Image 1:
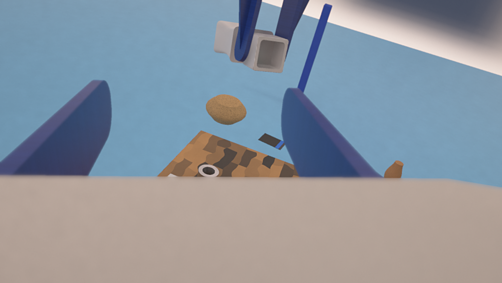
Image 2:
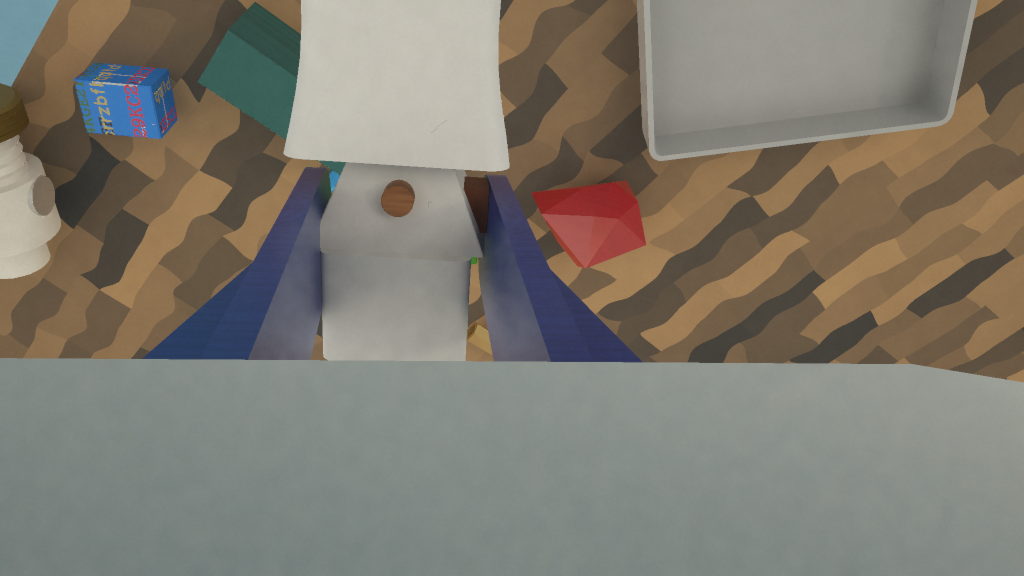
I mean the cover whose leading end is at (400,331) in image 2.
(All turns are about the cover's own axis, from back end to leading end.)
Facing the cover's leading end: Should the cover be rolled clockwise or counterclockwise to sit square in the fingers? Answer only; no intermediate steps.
clockwise
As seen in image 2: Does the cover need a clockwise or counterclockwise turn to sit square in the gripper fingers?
counterclockwise
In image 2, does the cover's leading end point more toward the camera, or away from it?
away
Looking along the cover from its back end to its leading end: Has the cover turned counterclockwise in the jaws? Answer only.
no
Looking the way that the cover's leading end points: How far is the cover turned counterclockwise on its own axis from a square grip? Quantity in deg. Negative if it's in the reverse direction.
-5
